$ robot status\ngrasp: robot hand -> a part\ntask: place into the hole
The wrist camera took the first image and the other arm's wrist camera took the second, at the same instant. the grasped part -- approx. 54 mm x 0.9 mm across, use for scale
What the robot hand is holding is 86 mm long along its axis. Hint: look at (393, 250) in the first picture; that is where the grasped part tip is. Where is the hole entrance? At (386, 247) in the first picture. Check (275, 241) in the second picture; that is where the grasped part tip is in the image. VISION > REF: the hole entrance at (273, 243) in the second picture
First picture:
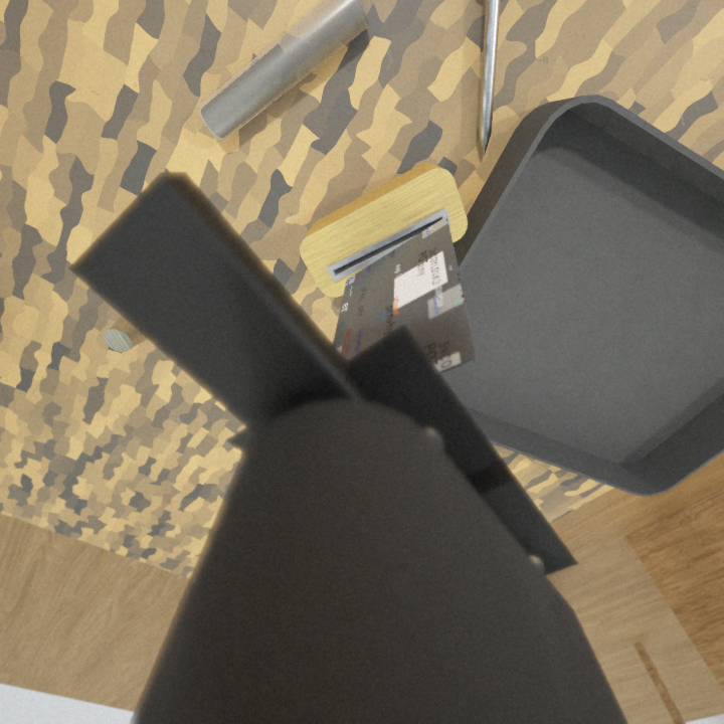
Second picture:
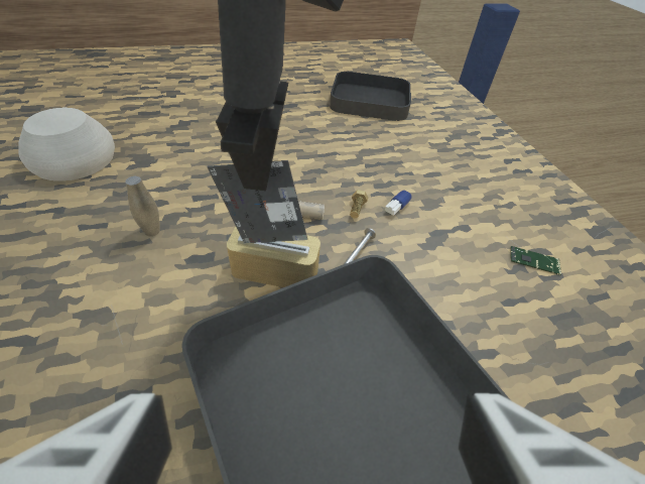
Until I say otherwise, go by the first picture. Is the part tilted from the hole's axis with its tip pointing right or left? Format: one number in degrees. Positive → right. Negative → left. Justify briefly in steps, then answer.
Tip at (393, 250)
50 mm back along its center line: (390, 317)
If it were straight, that would be at (401, 291)
The difference has a component of 9.3 px left
At about 2.89 px/mm, that's 9.3 / 2.89 = 3.2 mm
Its back end leans asin(3.2 / 50) = 4° that way, so its tip points right
Answer: 4
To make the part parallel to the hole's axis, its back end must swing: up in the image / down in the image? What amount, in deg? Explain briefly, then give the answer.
Tip at (393, 250)
50 mm back along its center line: (390, 317)
If it were straight, that would be at (401, 291)
The difference has a component of 28.1 px down in the image
At about 2.69 px/mm, that's 28.1 / 2.69 = 10.4 mm
Its back end leans asin(10.4 / 50) = 12° that way, so its tip points up in the image
Answer: up, 12 deg
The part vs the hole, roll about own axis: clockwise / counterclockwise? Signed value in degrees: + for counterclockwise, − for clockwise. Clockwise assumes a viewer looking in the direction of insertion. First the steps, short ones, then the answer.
Across its tip, its midline runs from (349, 278) to (444, 218)
Matched to the hole, that would run from (344, 271) to (448, 227)
So it's rolled about 10° counterclockwise
Answer: 10
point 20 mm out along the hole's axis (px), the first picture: (388, 259)
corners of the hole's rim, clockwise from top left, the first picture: (334, 270), (441, 217), (443, 221), (336, 274)
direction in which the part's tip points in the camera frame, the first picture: [0.08, -0.70, 0.71]
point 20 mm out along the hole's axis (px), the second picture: (272, 226)
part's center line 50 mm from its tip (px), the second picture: (260, 200)
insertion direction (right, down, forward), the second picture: [-0.06, 0.69, 0.73]
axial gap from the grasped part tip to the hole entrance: 4.9 mm
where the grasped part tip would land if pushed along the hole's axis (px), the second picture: (275, 245)
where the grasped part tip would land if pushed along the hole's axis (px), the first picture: (392, 248)
